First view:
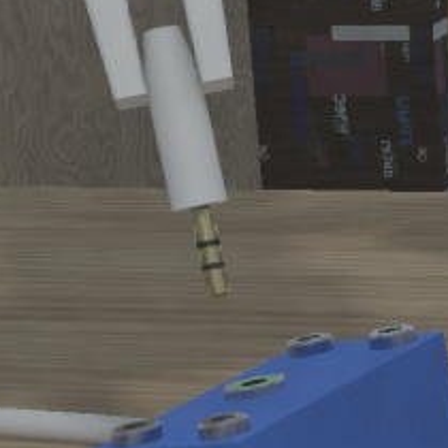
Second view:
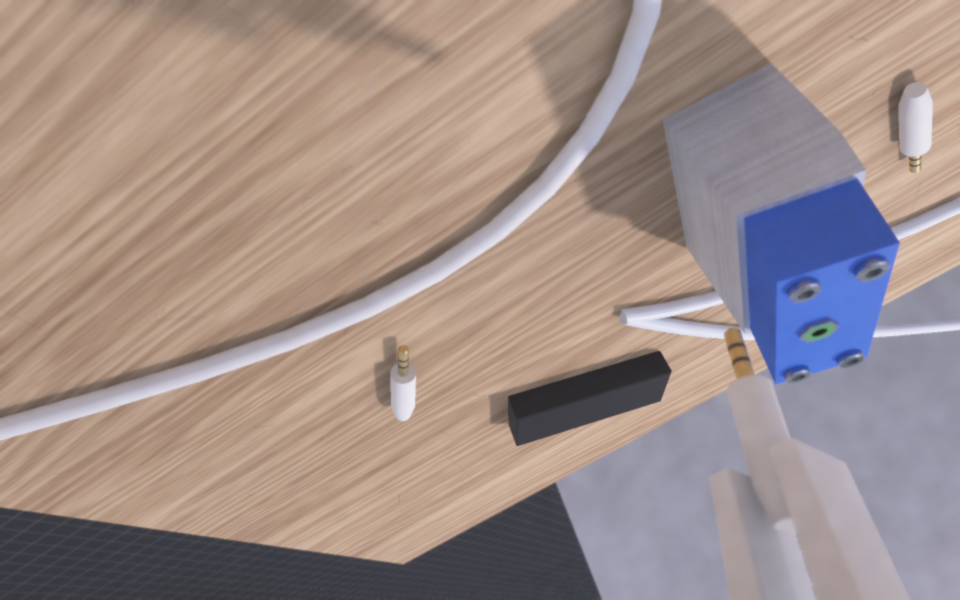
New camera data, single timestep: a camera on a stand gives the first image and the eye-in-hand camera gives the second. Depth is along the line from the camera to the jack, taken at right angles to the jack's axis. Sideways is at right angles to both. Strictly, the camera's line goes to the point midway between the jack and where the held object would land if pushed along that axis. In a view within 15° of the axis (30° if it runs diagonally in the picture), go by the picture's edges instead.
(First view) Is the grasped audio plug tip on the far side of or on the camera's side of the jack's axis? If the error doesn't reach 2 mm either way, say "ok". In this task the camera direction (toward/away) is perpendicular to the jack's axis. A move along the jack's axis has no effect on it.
far side
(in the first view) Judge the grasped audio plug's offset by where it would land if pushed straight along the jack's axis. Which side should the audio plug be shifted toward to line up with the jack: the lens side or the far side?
the lens side
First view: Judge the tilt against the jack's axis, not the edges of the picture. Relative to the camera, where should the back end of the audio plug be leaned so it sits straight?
Toward the camera
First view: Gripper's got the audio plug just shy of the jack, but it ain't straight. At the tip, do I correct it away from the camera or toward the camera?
Away
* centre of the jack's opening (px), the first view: [254, 382]
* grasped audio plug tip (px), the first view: [220, 297]
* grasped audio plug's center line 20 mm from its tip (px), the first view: [191, 168]
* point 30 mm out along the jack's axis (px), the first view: [207, 175]
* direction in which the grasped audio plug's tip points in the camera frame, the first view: [0.21, 0.98, 0.04]
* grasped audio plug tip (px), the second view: [731, 331]
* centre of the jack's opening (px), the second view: [819, 332]
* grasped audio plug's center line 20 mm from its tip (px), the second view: [757, 414]
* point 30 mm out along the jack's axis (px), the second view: [879, 447]
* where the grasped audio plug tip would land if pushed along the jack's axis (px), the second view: [719, 303]
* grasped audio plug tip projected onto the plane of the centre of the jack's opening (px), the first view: [230, 341]
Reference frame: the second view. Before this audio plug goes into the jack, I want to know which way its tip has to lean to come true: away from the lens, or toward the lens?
Toward the lens
